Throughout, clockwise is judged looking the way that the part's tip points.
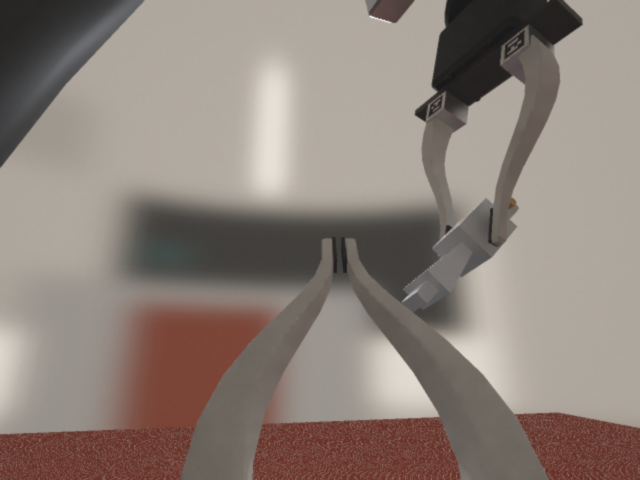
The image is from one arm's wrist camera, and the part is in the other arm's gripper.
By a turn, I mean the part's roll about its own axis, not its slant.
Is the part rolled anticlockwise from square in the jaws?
no
